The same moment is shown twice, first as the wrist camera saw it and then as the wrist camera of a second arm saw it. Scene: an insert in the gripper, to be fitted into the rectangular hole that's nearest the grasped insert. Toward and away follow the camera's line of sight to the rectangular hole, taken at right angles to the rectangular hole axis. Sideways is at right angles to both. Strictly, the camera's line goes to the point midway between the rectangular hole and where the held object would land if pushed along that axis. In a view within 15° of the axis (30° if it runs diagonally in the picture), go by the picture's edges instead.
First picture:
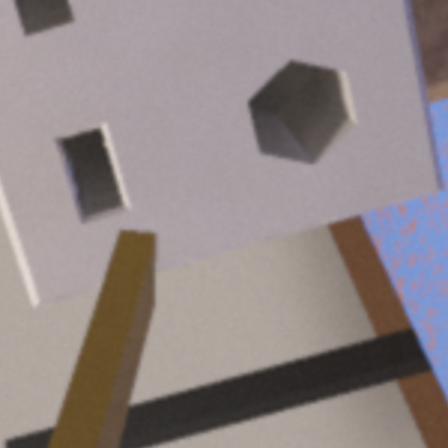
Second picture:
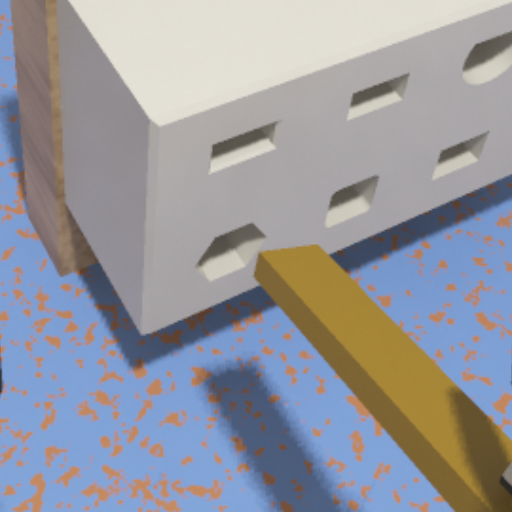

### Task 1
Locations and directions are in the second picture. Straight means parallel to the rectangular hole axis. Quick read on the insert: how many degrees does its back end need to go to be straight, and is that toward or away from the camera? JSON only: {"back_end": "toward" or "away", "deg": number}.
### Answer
{"back_end": "away", "deg": 16}
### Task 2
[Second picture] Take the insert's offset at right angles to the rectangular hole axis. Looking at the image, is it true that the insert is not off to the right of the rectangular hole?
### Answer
Yes
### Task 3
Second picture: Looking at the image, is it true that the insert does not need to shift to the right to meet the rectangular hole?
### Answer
No
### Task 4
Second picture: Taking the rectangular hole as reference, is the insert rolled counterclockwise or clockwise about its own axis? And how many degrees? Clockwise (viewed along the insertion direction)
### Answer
clockwise, 16 deg
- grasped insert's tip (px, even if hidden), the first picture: (138, 266)
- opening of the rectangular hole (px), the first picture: (93, 174)
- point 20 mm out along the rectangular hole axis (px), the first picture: (104, 219)
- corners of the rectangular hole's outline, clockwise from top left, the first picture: (60, 140), (102, 128), (125, 207), (84, 219)
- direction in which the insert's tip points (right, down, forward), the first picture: [0.24, -0.49, 0.84]
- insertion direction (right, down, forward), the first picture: [-0.03, -0.38, 0.92]
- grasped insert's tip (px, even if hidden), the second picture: (284, 258)
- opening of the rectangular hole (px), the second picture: (245, 146)
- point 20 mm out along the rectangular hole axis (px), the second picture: (295, 213)
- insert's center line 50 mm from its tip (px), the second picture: (442, 430)
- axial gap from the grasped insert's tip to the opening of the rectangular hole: 26.7 mm
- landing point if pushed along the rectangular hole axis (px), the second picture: (218, 165)
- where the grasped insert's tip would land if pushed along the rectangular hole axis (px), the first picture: (119, 202)
